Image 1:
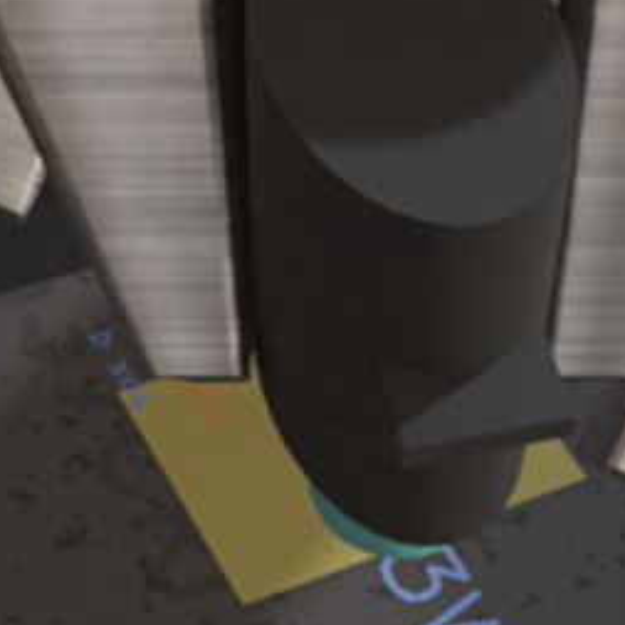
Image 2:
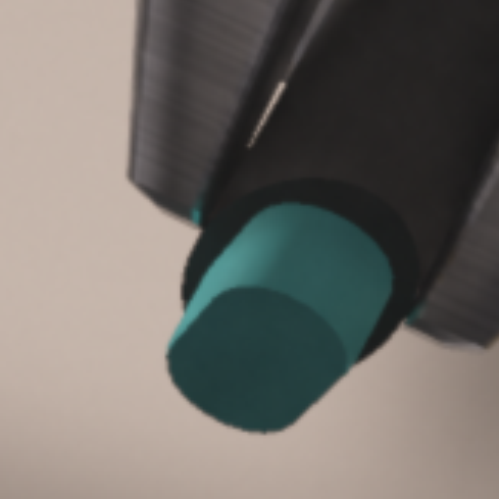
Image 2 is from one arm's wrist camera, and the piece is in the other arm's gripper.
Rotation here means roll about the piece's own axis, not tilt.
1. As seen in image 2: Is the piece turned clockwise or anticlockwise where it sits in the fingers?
Clockwise

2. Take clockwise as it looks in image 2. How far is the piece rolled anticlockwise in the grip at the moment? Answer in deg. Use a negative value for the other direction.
-13

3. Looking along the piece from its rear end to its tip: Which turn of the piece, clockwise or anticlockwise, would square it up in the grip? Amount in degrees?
Clockwise, 13°

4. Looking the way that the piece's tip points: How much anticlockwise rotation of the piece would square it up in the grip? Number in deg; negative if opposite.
-13

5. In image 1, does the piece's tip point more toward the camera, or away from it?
Away
